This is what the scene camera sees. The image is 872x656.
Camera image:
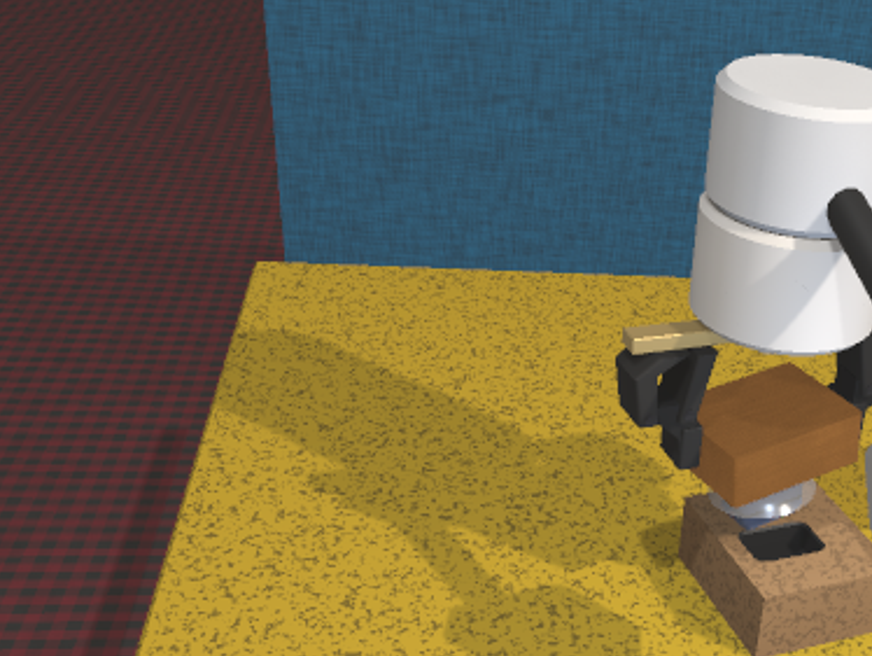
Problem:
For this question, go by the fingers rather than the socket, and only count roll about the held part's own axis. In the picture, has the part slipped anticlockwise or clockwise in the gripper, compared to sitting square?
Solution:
anticlockwise

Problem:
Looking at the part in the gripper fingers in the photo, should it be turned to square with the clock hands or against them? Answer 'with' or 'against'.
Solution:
with

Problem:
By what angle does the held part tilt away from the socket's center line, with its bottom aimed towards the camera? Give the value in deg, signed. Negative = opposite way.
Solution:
-3

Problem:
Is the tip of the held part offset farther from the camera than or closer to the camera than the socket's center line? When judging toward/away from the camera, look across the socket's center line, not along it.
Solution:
Farther

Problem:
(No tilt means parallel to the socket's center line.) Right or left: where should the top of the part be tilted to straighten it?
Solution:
right

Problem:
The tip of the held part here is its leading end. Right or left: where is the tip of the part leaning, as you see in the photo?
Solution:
right

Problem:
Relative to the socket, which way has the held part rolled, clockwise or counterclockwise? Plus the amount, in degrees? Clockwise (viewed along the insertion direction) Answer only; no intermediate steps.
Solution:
Counterclockwise, 8 degrees

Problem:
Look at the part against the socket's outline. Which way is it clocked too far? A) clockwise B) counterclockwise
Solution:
B

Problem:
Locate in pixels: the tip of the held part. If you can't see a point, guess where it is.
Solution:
(761, 511)

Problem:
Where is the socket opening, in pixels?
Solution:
(781, 541)

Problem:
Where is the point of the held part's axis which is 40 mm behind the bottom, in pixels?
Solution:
(763, 425)

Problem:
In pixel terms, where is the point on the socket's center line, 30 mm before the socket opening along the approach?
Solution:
(792, 476)

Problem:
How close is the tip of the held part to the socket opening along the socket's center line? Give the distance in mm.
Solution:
7.1 mm

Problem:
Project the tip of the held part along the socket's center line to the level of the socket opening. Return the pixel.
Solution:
(759, 525)

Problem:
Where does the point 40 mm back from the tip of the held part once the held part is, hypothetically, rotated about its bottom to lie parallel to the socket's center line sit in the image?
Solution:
(774, 423)

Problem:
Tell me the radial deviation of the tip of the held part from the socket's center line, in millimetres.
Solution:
12.7 mm
